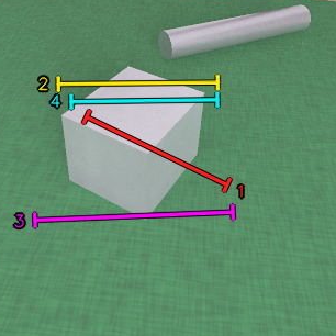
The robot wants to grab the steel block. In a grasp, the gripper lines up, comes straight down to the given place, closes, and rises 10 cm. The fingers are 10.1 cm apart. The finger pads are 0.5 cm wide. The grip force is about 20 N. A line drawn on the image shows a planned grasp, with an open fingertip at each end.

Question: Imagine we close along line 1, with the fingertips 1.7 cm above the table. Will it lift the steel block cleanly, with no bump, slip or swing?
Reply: Yes.
